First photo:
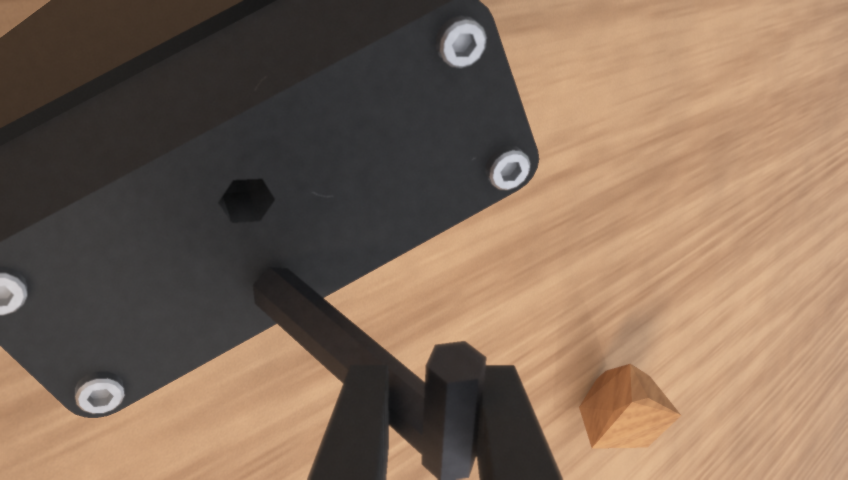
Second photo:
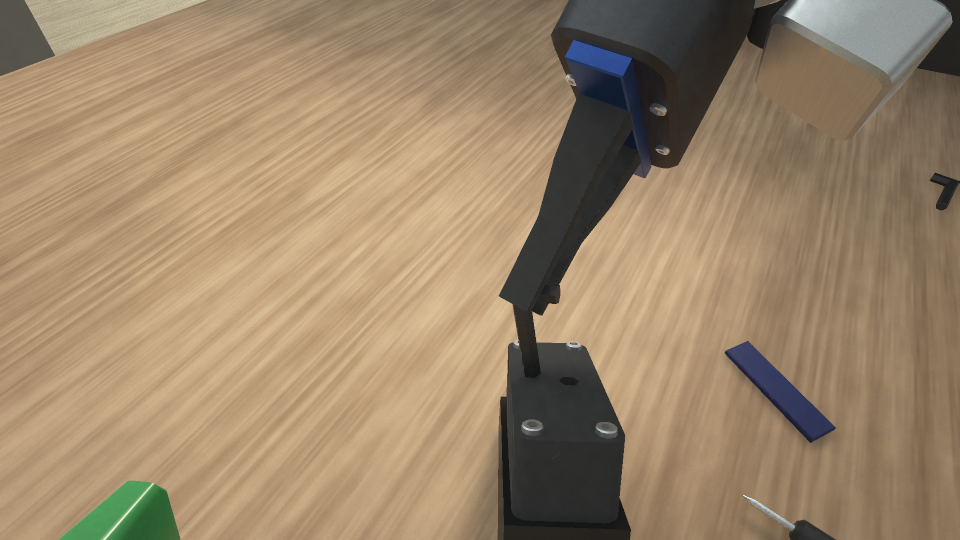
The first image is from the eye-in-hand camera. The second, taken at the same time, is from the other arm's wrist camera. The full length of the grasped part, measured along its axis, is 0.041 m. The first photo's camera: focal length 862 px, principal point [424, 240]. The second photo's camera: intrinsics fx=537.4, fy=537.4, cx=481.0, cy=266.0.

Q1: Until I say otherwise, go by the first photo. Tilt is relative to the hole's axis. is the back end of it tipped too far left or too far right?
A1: right

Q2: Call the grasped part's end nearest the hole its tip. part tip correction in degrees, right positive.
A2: 21

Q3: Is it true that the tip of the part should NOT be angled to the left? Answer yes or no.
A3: yes

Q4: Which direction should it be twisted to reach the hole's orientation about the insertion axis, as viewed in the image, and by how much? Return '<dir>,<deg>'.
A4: counterclockwise,22

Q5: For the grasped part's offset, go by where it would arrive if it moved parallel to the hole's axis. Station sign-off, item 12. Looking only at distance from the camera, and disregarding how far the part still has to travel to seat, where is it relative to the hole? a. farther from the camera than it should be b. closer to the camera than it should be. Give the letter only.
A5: a

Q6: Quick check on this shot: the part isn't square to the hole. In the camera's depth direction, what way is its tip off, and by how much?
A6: Toward the camera, 7°

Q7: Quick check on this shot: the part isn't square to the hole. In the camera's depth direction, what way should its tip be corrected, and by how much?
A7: Away from the camera, 7°
